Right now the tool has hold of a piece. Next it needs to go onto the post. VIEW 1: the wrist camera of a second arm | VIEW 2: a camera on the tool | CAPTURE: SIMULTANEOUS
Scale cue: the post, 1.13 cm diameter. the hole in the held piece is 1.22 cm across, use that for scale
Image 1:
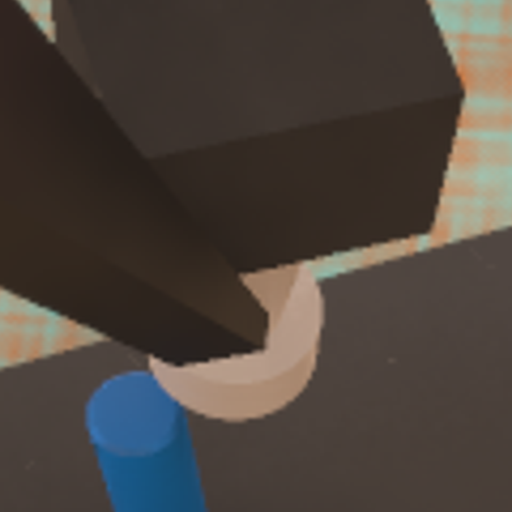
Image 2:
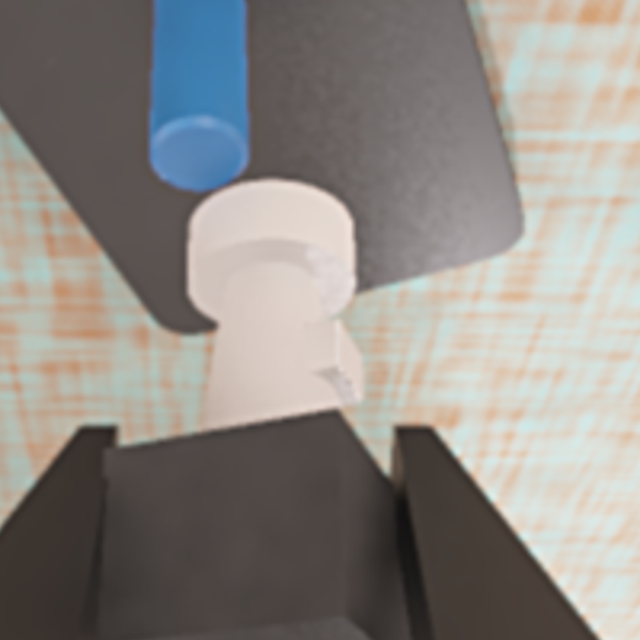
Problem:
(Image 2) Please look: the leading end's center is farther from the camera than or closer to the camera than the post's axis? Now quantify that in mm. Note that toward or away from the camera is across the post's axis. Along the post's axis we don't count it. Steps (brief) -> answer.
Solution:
Image 2: leading end at (270, 230), post at (199, 159)
Image 1: leading end at (231, 345), post at (134, 410)
Let g be the gap along the axis, d the offset away from image 2's camera, and s the offset to the right in image 2
s ≈ 8.3 mm
In image 2 it looks 8.3 mm out along the axis: 0.69 g + 0.73 d - 0.03 s = 8.3
In image 1 it looks 12.7 mm across the axis (right is positive): 0.95 d + 0.32 s = 12.7
Solving: g = 1.2 mm, d = 10.6 mm
So: Farther, 10.6 mm
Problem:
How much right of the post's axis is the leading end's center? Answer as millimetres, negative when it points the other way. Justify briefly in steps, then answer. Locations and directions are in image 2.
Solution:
Leading end at (270, 230), post at (199, 159)
Gap along the axis ≈ 1.3 mm
Pushed straight on, it lands at (270, 222)
Its miss has a component of 70.3 px right
Scale that way ≈ 8.48 px/mm
Offset = 70.3 / 8.48 = 8.3 mm
So: 8.3
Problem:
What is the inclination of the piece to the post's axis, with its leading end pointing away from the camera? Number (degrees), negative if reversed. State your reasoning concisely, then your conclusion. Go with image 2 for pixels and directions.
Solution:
If it were straight, the piece would be seen about 47° from end-on
It's seen about 54° from end-on
Its tail end leans 54 - 47 = 7° farther from the camera, so its leading end points closer to the camera
So: -7
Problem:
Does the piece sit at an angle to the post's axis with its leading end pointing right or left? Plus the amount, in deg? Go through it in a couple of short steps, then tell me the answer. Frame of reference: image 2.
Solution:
Leading end at (270, 230)
30 mm back along its center line: (272, 454)
If it were straight, that would be at (279, 437)
The difference has a component of 6.5 px left
At about 9.25 px/mm, that's 6.5 / 9.25 = 0.7 mm
Its tail end leans asin(0.7 / 30) = 1° that way, so its leading end points right
So: Right, 1°
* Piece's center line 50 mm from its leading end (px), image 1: (252, 44)
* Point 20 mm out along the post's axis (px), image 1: (107, 308)
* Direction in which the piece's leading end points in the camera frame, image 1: [-0.11, 0.33, 0.94]
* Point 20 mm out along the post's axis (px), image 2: (198, 293)
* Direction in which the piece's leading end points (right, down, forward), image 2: [0.00, -0.89, 0.46]
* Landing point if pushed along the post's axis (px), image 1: (232, 351)
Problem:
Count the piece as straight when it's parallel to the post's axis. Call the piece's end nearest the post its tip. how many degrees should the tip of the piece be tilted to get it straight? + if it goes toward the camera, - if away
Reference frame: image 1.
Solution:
+3°
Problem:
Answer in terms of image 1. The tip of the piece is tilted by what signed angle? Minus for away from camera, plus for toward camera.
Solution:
-3°
